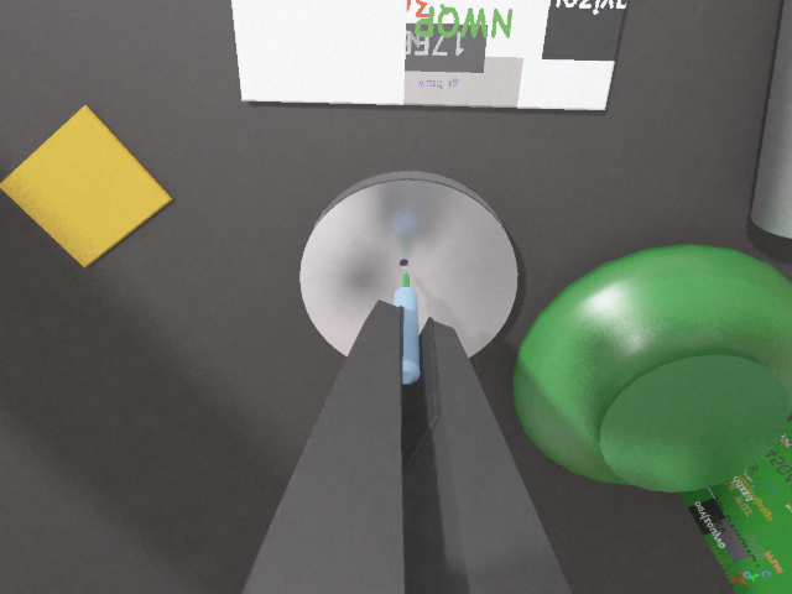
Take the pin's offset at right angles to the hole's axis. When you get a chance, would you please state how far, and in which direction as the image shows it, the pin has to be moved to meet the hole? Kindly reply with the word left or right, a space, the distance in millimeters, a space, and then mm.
left 0.7 mm
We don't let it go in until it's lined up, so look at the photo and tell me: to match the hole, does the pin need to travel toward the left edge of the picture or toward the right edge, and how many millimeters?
Toward the left edge, 0.7 mm
